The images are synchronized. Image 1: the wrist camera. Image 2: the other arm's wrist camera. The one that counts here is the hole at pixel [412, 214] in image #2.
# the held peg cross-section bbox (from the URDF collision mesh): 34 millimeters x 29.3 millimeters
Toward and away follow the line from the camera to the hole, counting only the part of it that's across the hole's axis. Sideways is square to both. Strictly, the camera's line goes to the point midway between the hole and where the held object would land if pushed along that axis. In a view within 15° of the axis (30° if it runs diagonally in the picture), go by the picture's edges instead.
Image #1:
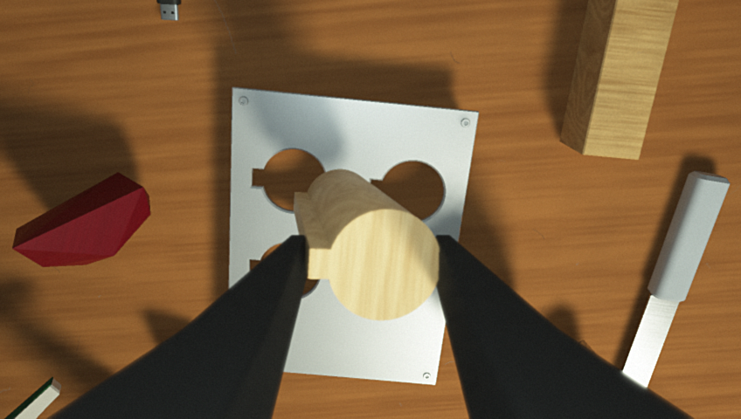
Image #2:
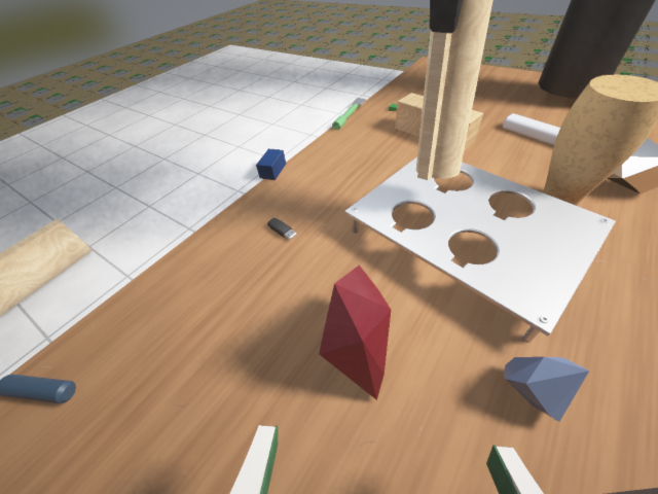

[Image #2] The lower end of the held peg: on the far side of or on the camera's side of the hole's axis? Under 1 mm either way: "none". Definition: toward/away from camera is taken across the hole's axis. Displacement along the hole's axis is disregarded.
Far side

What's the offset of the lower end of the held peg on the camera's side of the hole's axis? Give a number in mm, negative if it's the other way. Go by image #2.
-21

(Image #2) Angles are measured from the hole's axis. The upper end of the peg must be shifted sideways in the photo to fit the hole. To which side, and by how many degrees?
Right, 3°

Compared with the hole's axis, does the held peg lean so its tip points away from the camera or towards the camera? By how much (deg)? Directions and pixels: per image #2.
Towards, 12°

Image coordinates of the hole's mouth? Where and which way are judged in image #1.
(293, 181)

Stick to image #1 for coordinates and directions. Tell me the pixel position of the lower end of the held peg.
(339, 203)

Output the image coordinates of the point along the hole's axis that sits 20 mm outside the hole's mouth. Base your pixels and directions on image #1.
(287, 193)

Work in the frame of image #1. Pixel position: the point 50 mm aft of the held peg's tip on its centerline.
(357, 227)

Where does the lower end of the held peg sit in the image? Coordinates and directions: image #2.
(437, 170)

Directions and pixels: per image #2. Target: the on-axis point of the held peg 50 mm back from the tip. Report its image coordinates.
(449, 91)

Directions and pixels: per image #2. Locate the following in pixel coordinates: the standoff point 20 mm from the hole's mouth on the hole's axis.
(416, 192)

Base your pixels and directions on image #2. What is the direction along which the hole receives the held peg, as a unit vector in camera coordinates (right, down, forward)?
[0.07, 0.66, 0.74]

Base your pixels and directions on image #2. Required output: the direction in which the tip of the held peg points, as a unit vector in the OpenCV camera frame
[0.06, 0.81, 0.58]

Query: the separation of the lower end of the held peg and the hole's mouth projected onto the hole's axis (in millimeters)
26 mm

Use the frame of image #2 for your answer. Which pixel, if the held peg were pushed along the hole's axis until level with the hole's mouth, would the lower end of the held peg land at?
(431, 198)

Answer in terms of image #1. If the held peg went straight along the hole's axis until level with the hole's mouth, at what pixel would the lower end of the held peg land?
(342, 186)
